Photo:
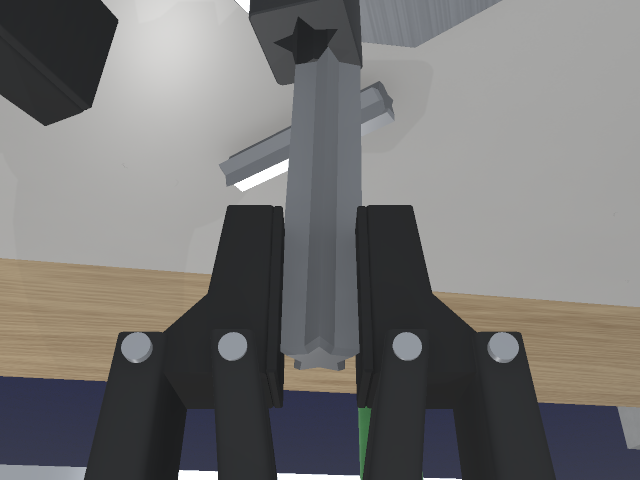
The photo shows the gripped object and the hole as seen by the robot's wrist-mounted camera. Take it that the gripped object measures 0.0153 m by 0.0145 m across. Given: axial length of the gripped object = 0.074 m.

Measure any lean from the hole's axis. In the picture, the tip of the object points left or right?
right
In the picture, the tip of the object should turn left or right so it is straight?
left
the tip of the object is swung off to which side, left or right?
right
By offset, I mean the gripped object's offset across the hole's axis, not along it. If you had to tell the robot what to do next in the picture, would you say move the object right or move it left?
I'd say move it left.
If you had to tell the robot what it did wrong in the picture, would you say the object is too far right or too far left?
I'd say it's too far right.
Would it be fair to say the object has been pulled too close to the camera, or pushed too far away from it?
pushed
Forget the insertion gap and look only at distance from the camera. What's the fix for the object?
Move it toward the camera.
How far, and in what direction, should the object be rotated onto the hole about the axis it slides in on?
15 degrees counterclockwise
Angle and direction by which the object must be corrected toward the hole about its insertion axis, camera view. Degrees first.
15° counterclockwise
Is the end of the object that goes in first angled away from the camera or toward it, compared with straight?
away
